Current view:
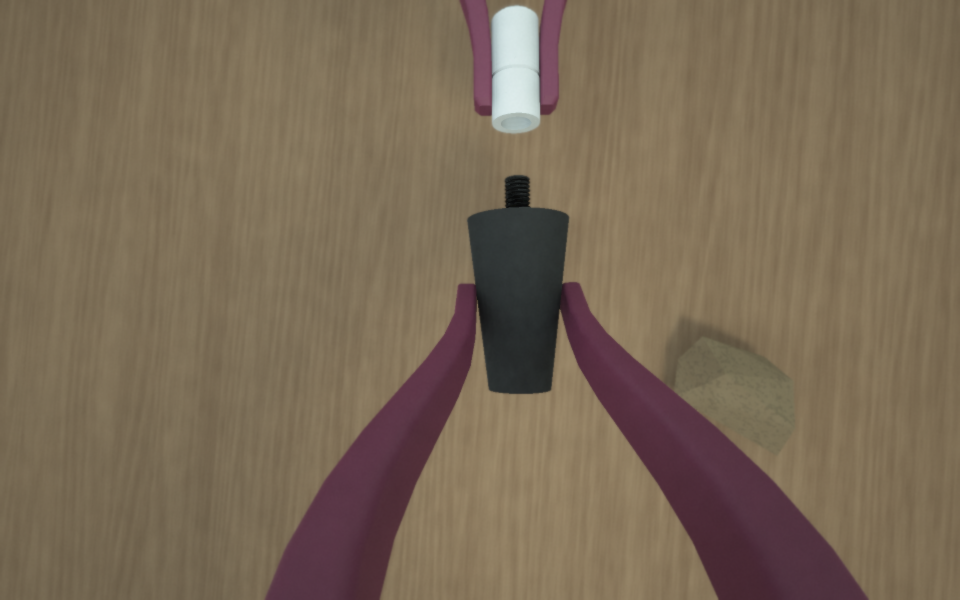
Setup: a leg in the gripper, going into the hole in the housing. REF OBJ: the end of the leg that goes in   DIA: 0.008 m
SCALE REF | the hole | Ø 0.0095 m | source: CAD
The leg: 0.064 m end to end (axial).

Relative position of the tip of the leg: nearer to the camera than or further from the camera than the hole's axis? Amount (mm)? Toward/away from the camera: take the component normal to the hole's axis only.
nearer, 1.5 mm
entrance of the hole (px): [516, 123]
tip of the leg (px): [517, 178]
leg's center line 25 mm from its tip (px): [518, 259]
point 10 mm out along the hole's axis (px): [516, 155]
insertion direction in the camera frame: [-0.01, -1.00, 0.05]
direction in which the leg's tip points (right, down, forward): [-0.01, -1.00, 0.05]
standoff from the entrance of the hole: 17.9 mm
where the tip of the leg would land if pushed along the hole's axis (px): [516, 121]
